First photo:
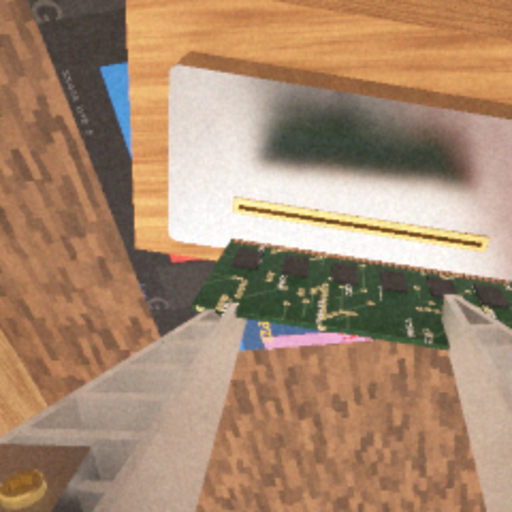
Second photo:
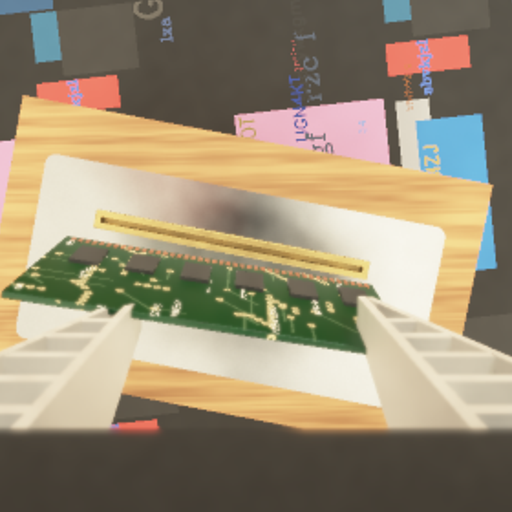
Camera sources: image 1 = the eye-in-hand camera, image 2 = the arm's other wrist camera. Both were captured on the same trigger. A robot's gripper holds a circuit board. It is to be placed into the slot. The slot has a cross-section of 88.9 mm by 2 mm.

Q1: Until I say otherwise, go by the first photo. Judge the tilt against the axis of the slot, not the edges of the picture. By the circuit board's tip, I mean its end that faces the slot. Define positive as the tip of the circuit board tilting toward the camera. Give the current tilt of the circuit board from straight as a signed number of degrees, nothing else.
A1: -10.6

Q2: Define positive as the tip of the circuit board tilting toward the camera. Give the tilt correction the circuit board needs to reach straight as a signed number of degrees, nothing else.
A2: 10.6

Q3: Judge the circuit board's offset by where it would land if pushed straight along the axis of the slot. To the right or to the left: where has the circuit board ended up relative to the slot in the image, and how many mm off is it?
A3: To the right, 2.2 mm

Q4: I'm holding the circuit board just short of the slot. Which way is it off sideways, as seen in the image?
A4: Right.

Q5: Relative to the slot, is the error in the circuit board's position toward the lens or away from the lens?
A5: Toward the lens

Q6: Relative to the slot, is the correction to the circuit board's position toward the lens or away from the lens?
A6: Away from the lens

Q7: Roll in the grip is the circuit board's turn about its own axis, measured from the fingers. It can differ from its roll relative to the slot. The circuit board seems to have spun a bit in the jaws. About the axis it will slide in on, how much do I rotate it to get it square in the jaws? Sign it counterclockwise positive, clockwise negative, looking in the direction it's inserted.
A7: 9.4°

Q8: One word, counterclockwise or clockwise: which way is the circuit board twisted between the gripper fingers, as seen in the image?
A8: clockwise
